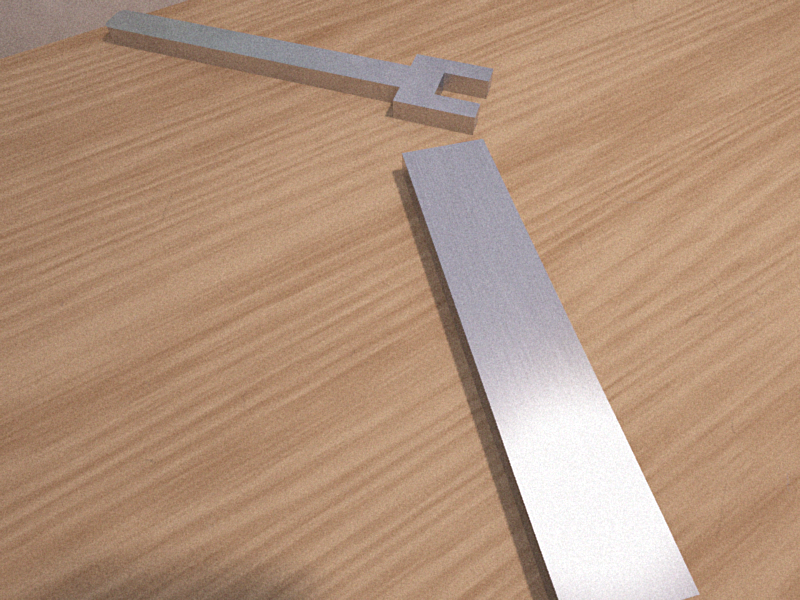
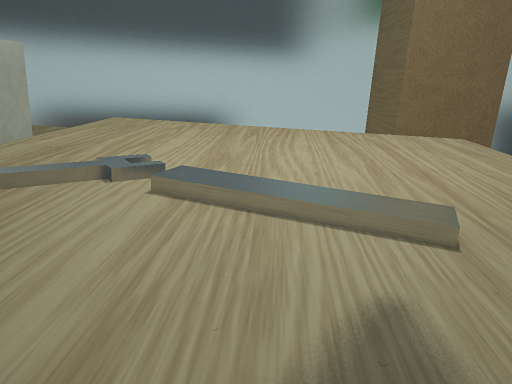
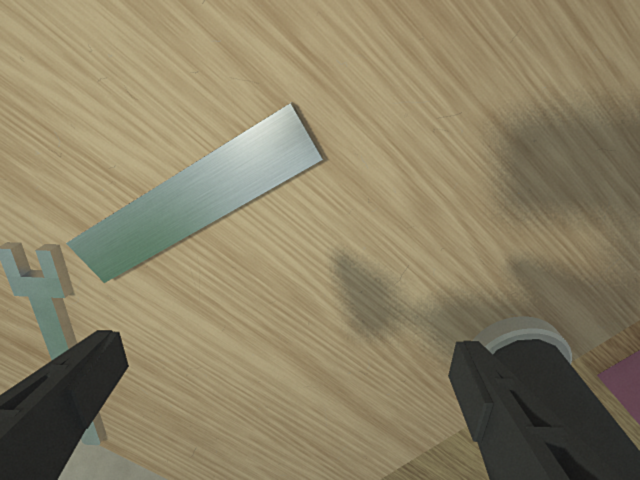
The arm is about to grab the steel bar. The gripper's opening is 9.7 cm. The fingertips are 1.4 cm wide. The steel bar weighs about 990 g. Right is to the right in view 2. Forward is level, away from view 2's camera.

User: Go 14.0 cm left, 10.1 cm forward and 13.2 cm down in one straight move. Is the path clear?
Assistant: Yes.
